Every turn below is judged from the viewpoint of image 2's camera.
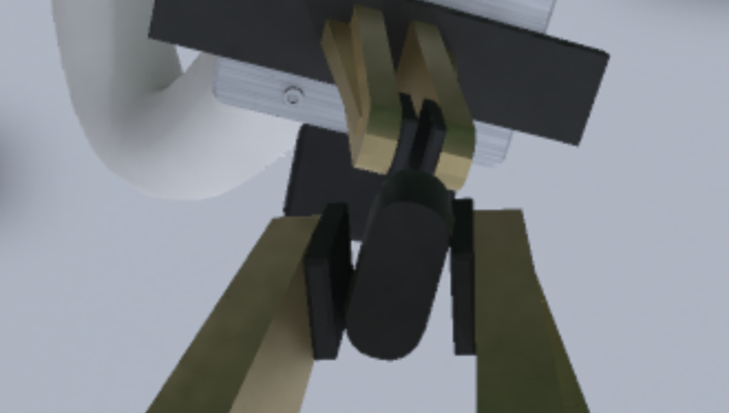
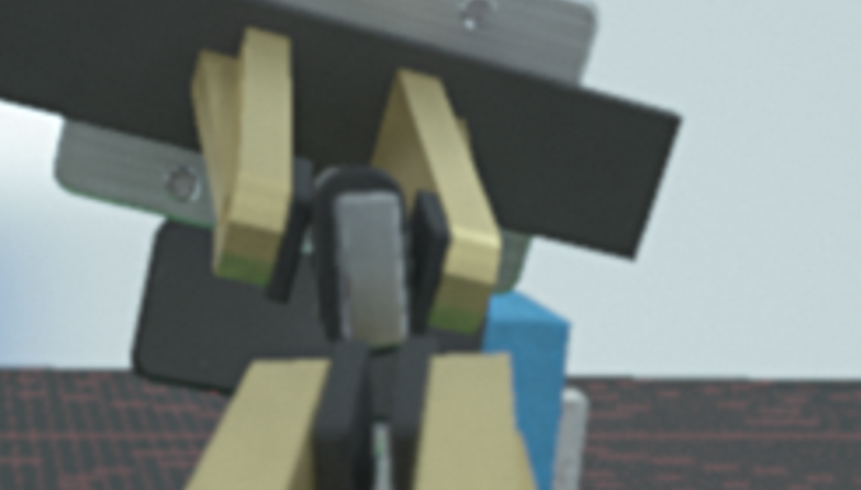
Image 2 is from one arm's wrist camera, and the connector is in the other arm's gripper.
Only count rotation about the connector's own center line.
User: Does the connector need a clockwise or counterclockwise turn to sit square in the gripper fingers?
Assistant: Clockwise
